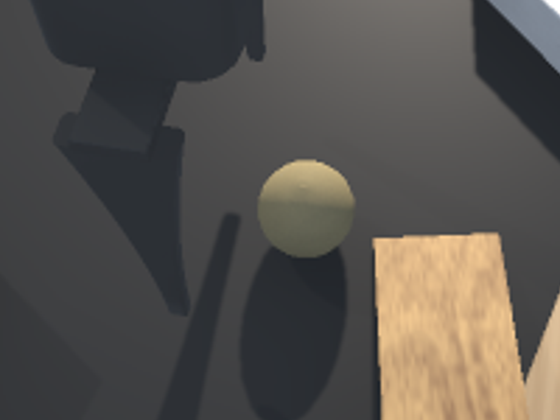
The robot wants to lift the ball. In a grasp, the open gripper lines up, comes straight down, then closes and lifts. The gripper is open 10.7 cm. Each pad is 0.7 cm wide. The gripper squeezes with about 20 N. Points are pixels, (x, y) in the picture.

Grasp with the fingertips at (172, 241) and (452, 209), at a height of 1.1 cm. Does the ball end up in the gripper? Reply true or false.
true
